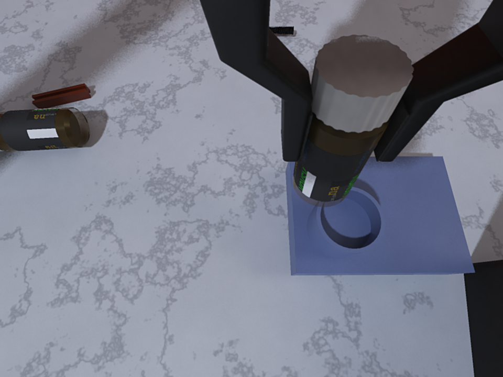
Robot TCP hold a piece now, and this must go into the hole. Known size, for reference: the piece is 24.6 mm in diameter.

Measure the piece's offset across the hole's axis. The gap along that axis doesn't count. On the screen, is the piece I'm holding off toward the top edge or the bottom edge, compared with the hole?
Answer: top
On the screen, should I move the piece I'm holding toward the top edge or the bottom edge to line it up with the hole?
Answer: bottom
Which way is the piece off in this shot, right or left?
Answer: It's off to the left.
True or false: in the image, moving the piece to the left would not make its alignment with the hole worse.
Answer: False
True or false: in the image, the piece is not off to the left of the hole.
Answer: False
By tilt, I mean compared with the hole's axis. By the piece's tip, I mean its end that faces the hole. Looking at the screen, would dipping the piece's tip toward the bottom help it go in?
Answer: No
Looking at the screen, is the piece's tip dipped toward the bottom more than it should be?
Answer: Yes
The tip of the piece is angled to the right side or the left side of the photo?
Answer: It is angled to the right side.
